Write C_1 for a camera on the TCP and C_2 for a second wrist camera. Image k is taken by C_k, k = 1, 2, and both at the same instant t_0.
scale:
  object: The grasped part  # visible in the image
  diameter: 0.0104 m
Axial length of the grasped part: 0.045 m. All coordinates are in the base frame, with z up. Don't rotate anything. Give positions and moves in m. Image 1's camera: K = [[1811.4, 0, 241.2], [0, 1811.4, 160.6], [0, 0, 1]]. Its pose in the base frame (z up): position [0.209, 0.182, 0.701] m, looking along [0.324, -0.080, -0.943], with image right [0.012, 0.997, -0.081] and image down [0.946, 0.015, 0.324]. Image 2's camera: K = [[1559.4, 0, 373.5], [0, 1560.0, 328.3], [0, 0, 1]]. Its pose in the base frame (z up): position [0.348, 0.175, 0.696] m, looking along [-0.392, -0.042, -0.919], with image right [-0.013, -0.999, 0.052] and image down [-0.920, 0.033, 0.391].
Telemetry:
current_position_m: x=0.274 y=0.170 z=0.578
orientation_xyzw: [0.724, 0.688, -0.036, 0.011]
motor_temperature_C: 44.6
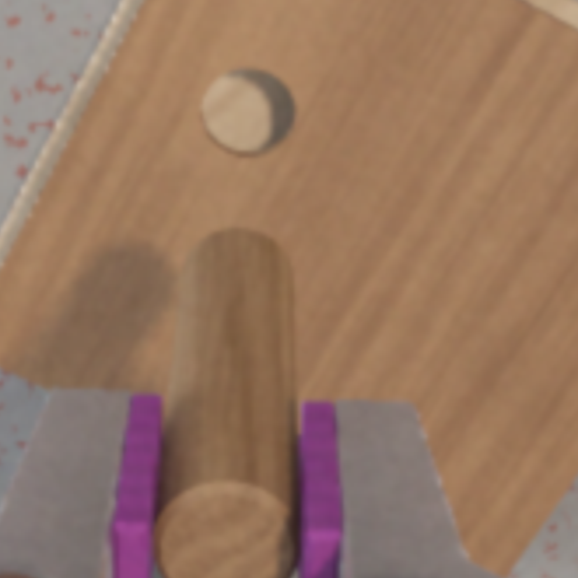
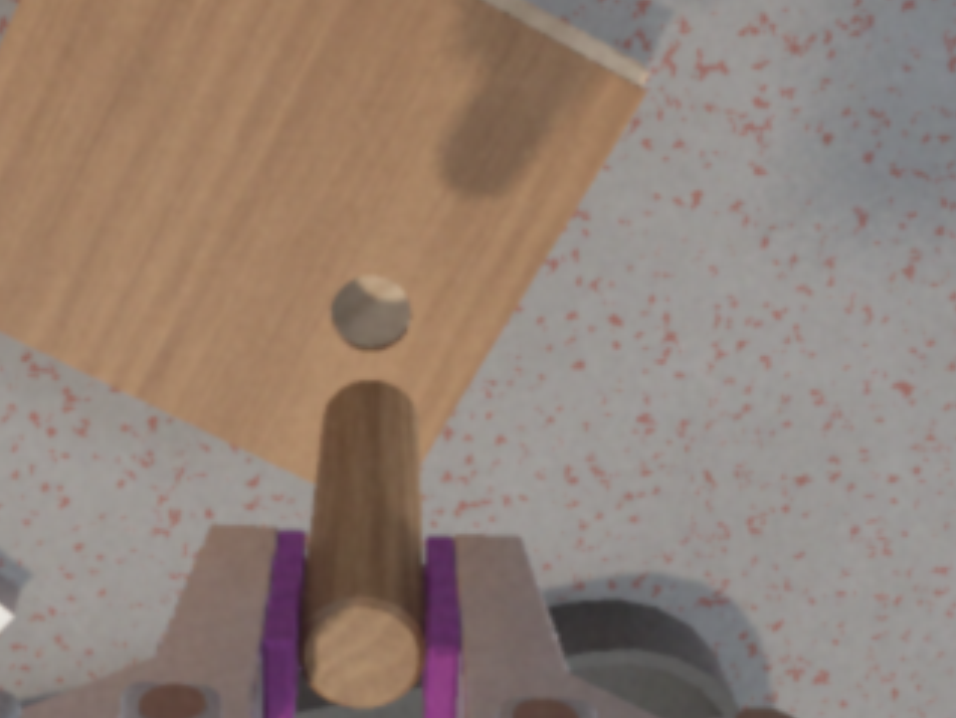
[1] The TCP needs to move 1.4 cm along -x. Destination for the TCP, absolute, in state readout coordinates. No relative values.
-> x=0.260 y=0.170 z=0.578
